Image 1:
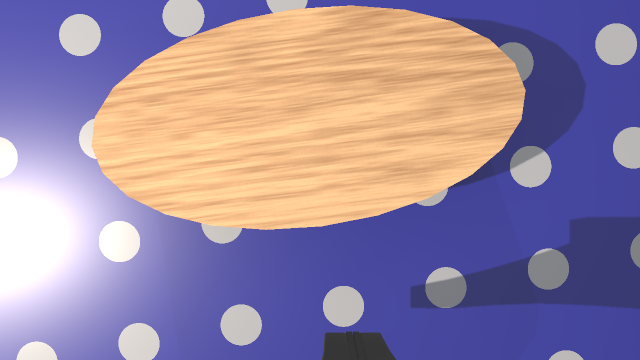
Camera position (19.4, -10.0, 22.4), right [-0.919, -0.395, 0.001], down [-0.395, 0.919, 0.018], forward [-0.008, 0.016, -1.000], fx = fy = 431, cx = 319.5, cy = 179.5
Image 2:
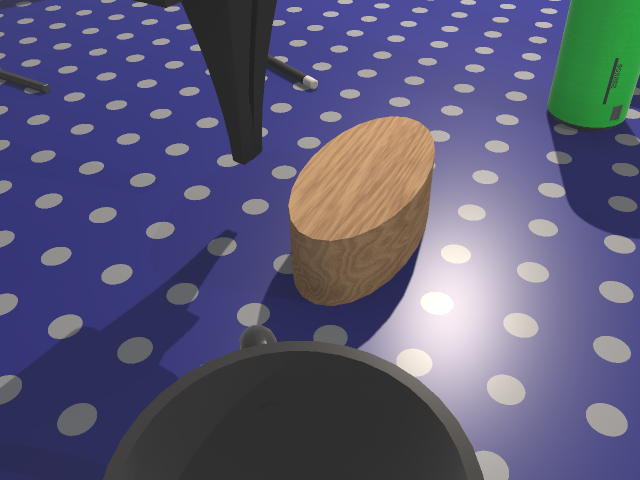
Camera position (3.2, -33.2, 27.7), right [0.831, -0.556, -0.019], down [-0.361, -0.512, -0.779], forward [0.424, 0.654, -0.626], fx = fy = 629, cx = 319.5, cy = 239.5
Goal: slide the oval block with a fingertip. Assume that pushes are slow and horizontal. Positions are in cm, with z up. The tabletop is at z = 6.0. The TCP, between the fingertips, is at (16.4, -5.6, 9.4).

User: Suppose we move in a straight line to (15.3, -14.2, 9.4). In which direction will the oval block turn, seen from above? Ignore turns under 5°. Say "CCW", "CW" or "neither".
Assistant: CCW
